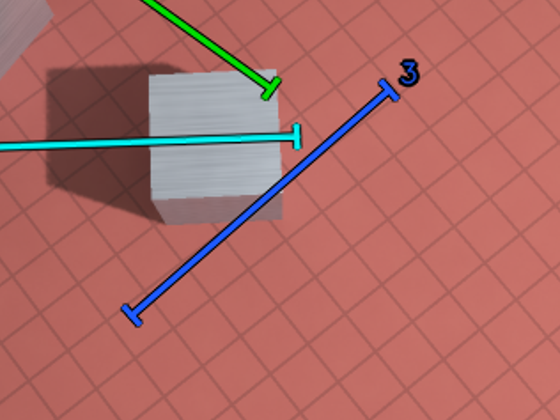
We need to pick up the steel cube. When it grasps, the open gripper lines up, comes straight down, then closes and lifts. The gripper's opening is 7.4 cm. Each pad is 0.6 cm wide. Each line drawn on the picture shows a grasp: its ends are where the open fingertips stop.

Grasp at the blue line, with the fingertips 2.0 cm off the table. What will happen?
It slips out as the fingers close.
